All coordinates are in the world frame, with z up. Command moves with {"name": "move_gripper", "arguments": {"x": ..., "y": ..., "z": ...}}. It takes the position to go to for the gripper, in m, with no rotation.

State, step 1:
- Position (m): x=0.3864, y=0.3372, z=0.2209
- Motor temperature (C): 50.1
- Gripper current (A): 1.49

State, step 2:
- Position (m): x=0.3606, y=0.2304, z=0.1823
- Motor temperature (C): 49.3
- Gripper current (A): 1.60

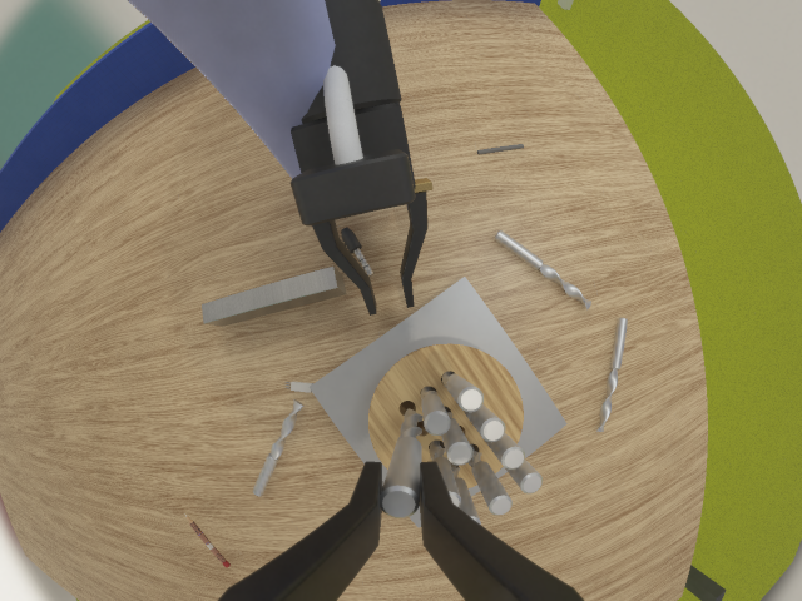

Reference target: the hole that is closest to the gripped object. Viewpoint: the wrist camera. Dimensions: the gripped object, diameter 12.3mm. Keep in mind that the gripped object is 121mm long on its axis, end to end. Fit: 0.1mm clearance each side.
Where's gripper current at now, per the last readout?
1.60 A
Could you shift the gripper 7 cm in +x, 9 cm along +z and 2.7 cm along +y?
{"name": "move_gripper", "arguments": {"x": 0.4306, "y": 0.2574, "z": 0.2723}}
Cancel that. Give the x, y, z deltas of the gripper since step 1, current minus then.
x=-0.0258, y=-0.1068, z=-0.0386
